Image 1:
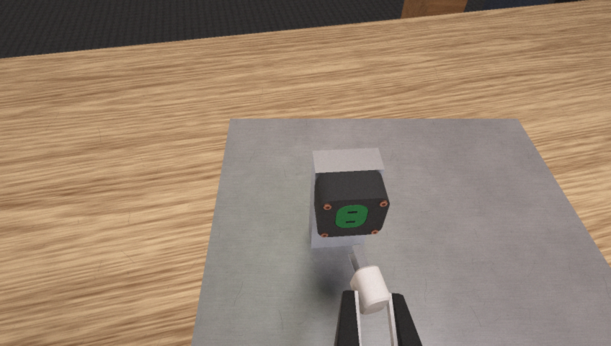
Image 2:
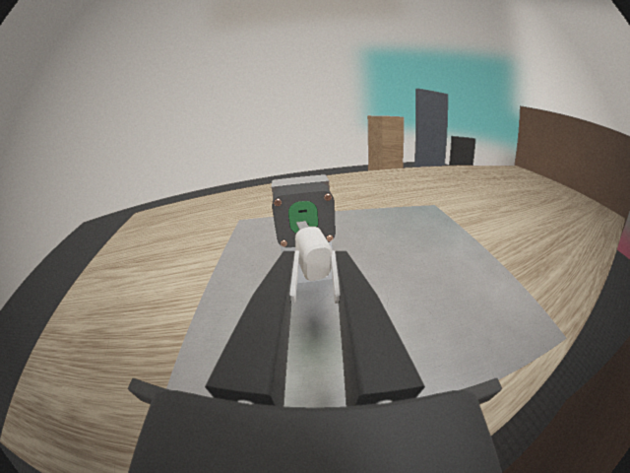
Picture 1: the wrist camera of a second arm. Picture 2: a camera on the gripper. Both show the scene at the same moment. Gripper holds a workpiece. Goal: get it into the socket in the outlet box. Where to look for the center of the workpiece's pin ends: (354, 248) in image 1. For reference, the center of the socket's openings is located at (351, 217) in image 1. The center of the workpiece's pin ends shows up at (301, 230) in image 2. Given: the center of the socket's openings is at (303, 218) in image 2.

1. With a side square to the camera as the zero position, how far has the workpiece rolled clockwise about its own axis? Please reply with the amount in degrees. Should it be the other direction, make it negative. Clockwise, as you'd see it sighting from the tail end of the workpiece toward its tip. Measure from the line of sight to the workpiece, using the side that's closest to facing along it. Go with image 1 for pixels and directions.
+20
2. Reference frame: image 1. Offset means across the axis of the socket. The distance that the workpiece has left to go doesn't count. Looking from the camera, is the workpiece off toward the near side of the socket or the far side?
Near side
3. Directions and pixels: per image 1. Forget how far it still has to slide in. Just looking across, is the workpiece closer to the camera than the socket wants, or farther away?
closer
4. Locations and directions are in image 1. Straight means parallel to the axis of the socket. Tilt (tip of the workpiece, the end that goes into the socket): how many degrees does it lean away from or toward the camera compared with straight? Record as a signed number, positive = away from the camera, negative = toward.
-6°
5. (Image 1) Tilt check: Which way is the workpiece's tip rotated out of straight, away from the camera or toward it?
The tip is rotated 6° toward the camera.
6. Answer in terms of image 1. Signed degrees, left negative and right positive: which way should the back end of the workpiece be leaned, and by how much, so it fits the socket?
-9°
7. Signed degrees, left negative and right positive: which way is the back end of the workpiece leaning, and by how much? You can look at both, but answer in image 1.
+9°
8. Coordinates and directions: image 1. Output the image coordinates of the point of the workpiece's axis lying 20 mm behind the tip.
(364, 276)
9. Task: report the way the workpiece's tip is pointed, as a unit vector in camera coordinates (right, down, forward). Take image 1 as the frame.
[-0.26, -0.78, 0.58]
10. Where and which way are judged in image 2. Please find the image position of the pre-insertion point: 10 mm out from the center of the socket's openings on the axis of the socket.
(304, 223)
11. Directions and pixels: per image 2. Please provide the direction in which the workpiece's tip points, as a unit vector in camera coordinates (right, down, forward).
[-0.29, -0.51, 0.81]
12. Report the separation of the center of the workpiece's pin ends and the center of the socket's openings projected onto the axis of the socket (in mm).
28.2
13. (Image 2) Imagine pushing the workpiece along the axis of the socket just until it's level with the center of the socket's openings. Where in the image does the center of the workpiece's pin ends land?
(299, 214)
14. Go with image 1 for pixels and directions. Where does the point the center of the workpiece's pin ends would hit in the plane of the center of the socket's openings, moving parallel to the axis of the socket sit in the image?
(347, 214)
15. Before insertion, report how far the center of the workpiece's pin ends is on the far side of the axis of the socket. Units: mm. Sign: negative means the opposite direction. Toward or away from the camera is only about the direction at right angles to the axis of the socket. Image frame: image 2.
-3.8
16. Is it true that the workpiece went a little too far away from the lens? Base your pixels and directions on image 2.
No
